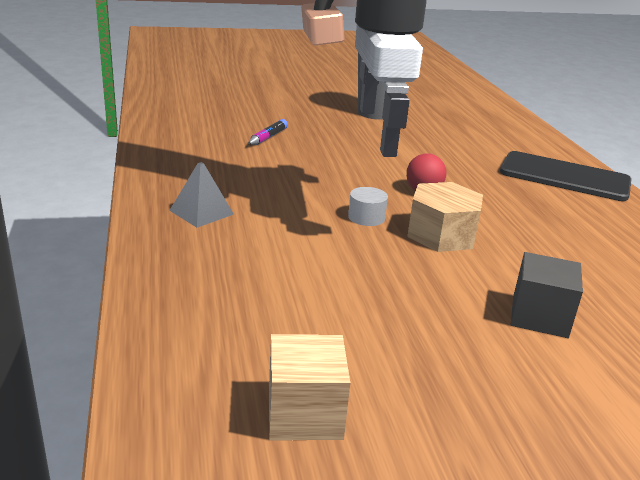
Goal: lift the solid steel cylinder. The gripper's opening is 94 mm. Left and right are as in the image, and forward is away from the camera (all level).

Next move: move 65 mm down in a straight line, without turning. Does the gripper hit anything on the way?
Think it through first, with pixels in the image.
Path of the gripper's tip: (376, 131) to (369, 195)
Height above the table: 89 mm to 24 mm
Nothing is in the way.
Answer: No
